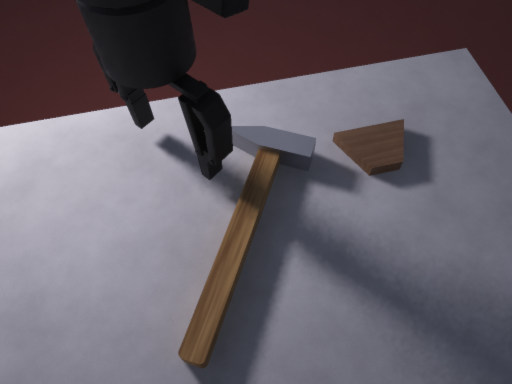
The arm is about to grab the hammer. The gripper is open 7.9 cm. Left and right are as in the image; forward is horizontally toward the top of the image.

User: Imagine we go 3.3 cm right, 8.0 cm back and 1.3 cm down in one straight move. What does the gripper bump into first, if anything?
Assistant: The hammer
